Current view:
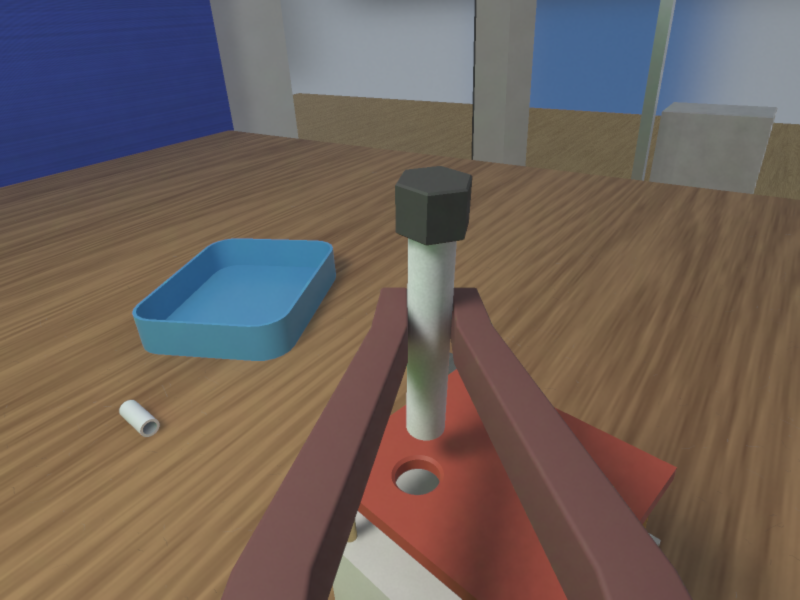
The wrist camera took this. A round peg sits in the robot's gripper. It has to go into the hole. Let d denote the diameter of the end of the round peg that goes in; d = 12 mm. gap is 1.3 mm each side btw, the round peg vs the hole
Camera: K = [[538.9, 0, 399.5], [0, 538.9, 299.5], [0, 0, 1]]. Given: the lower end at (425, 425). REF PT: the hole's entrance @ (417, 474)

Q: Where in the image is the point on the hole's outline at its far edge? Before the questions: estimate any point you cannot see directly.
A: (417, 457)
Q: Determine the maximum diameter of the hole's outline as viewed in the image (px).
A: 46 px
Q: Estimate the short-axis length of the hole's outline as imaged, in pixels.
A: 35 px
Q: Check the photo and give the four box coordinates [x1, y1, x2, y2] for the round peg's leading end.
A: [406, 412, 444, 440]
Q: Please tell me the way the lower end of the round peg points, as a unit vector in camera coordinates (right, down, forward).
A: [0.00, 0.84, 0.55]
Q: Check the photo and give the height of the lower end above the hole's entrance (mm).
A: 15.4 mm
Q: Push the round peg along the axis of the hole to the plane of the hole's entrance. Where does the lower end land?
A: (426, 461)
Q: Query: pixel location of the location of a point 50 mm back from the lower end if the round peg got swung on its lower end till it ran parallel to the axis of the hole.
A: (421, 284)
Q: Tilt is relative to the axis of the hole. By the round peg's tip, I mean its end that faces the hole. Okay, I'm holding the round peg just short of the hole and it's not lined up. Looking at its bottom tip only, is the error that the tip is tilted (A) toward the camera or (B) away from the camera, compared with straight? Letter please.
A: B
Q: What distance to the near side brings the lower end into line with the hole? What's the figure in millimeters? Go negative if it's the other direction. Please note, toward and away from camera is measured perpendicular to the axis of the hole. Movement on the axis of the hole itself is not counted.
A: 5.4
